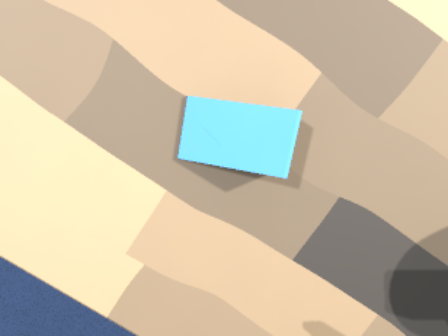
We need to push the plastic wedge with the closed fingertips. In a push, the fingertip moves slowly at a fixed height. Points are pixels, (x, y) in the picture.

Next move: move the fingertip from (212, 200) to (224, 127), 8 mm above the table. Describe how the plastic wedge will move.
It slides, and turns clockwise by about 30° (seen from above).
